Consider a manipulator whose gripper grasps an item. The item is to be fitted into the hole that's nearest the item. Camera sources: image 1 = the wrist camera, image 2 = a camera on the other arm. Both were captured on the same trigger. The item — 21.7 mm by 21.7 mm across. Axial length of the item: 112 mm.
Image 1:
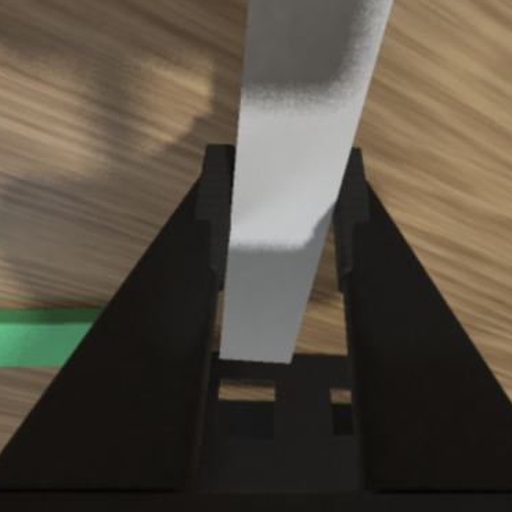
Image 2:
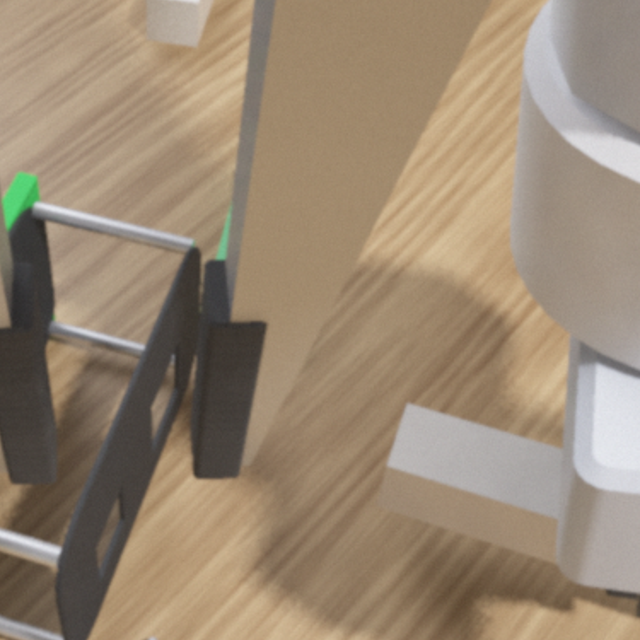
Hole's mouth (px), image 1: (245, 407)
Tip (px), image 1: (257, 329)
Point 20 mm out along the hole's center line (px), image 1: (247, 384)
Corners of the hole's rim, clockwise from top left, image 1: (220, 378), (275, 380), (273, 439), (213, 437)
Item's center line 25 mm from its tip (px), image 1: (265, 281)
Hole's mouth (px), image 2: (165, 398)
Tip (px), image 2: (391, 455)
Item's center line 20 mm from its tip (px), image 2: (462, 477)
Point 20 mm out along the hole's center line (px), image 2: (230, 415)
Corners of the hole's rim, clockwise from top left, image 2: (179, 341), (178, 389), (152, 453), (152, 407)
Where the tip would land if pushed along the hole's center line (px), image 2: (163, 392)
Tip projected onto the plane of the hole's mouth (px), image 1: (250, 421)

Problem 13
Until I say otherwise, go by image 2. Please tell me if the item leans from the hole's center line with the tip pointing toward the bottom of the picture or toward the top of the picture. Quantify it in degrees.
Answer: 2 degrees up

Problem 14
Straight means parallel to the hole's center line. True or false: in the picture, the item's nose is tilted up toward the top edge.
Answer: True

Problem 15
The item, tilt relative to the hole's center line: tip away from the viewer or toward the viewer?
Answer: Away

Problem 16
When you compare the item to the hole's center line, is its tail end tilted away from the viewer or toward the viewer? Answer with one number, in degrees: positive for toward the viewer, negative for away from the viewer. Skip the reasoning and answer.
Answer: 3

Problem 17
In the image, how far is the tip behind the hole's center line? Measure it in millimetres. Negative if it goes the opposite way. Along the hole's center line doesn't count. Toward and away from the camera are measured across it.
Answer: -6

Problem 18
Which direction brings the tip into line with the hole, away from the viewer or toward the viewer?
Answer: Away

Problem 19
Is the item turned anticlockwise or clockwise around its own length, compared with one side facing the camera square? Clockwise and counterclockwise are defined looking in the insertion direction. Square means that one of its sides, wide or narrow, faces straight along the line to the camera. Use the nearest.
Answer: Clockwise

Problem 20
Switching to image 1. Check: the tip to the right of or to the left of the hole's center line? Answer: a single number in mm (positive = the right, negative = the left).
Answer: 2
